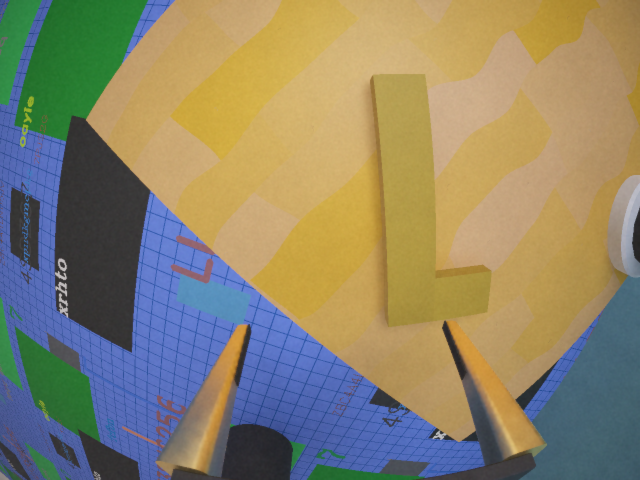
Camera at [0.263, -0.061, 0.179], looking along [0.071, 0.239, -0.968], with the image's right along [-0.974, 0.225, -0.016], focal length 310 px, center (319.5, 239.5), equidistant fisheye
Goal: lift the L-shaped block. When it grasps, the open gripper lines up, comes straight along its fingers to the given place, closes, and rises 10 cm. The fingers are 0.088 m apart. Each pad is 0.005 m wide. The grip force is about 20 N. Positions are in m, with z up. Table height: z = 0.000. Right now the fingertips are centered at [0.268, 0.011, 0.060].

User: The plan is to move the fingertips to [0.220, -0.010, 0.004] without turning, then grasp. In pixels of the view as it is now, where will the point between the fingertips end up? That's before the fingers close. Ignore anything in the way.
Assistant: [414, 231]

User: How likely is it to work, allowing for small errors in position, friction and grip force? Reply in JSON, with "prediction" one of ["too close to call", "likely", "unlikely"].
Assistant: {"prediction": "likely"}
